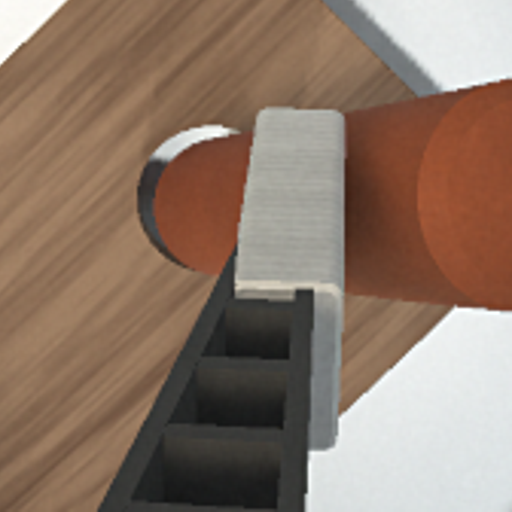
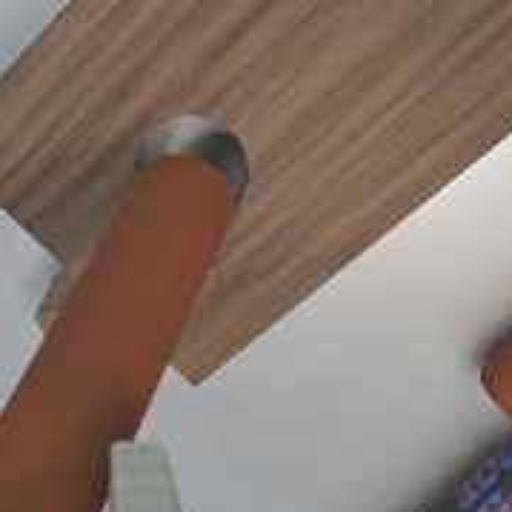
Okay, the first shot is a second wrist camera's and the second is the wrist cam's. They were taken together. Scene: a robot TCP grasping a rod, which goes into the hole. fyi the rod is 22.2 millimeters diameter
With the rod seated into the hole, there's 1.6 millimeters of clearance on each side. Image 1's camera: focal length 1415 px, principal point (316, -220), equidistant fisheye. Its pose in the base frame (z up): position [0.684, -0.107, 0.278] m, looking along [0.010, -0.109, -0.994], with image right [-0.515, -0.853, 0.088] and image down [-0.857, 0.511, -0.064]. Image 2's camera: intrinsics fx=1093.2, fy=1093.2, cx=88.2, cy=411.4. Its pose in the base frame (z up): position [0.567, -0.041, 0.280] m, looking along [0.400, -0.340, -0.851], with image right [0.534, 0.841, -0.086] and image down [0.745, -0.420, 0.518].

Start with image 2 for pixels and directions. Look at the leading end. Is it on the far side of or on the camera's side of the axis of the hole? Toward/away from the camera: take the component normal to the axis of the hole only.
far side

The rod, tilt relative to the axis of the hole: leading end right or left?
right

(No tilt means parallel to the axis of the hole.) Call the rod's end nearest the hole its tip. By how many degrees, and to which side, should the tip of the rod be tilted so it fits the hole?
15° to the left

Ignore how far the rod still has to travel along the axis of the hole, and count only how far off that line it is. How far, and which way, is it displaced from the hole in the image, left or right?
1 mm left

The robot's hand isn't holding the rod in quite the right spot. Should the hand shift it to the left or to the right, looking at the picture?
It should shift it to the right.

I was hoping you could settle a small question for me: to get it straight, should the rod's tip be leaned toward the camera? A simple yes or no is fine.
No

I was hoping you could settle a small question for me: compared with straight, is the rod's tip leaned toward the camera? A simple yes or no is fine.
Yes
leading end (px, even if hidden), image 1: (219, 206)
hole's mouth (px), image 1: (212, 200)
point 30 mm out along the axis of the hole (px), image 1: (216, 247)
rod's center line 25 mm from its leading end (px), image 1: (268, 205)
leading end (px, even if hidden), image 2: (186, 195)
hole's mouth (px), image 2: (190, 173)
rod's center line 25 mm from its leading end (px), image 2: (151, 264)
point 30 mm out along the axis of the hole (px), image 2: (189, 224)
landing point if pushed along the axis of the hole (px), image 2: (186, 179)
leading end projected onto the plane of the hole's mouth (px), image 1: (217, 192)
